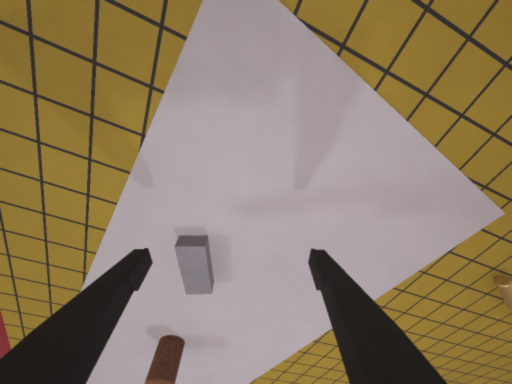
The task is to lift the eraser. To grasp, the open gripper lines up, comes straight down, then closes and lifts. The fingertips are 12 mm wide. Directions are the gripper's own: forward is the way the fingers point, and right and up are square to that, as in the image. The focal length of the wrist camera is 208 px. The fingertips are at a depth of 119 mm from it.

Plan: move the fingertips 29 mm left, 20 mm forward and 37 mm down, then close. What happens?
The fingers miss it, and close on air.

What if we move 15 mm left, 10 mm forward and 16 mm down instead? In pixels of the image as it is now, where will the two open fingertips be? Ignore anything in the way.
(139, 261) and (279, 261)

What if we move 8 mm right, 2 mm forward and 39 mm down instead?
(177, 295) and (311, 295)
